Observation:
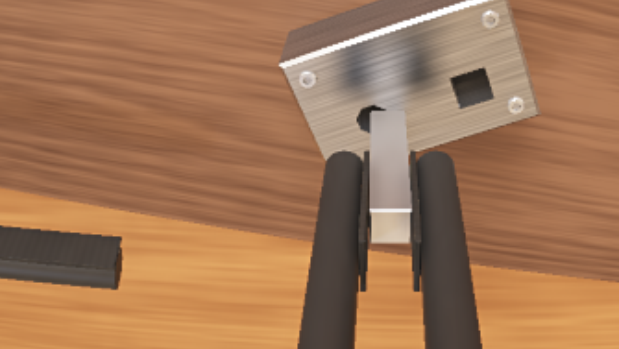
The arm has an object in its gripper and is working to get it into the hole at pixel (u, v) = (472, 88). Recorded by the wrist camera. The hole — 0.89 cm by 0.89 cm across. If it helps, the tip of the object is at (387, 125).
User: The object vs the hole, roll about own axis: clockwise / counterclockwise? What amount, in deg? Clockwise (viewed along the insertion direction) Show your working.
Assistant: Across its tip, its midline runs from (371, 125) to (404, 125)
Matched to the hole, that would run from (372, 130) to (403, 120)
So it's rolled about 19° clockwise
Answer: 19 deg clockwise
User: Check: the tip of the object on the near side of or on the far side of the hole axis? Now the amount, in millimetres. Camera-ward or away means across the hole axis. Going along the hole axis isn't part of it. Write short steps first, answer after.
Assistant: Tip at (387, 125), hole at (472, 88)
Gap along the axis ≈ 0.2 mm
Pushed straight in, it lands at (387, 125)
Its miss has a component of 24.8 px to the far side
Scale that way ≈ 3.64 px/mm
Offset = 24.8 / 3.64 = 6.8 mm
Answer: 6.8 mm to the far side
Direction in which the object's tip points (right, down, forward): [-0.01, -0.51, 0.86]
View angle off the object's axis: 29 deg
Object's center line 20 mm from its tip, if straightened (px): (389, 168)
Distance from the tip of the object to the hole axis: 22.7 mm
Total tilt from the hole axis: 0 deg
